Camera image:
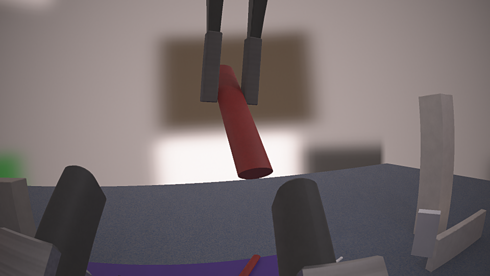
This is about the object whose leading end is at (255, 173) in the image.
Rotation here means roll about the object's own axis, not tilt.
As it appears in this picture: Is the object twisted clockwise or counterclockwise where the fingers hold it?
counterclockwise
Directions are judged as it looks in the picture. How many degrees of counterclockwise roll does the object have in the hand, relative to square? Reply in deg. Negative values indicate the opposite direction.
6
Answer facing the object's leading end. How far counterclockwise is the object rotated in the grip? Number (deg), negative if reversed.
6
